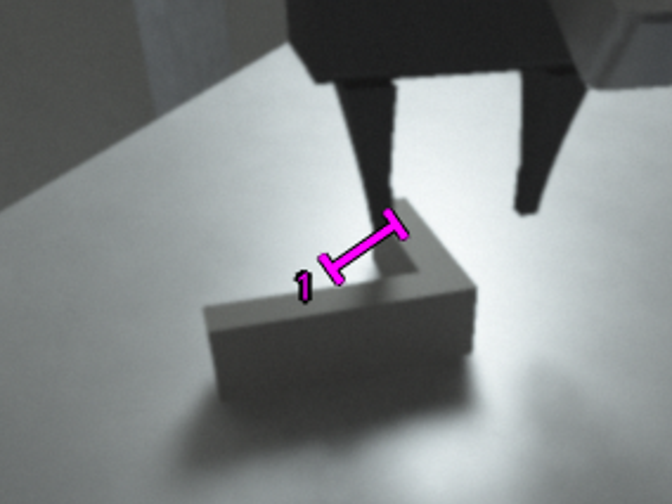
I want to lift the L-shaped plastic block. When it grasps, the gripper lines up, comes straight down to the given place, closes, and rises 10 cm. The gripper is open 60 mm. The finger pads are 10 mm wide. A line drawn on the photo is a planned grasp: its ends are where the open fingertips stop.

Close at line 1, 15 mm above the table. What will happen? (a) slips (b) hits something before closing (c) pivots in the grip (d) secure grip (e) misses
a
